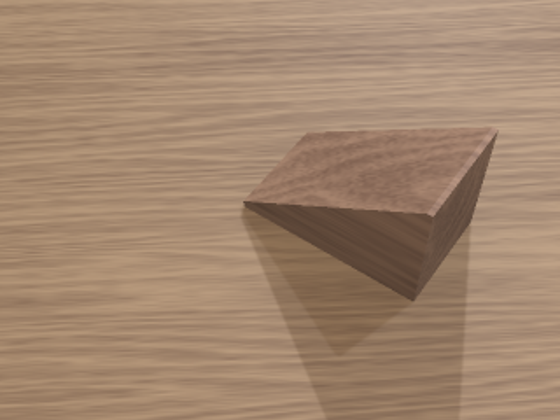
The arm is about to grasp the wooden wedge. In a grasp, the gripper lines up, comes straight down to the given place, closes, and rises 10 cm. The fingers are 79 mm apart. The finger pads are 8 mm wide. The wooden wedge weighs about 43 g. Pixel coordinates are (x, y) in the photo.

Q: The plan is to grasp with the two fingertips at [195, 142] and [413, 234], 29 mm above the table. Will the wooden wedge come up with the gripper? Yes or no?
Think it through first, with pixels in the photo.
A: Way in: a finger hits the wooden wedge at [430, 208].
Answer: No
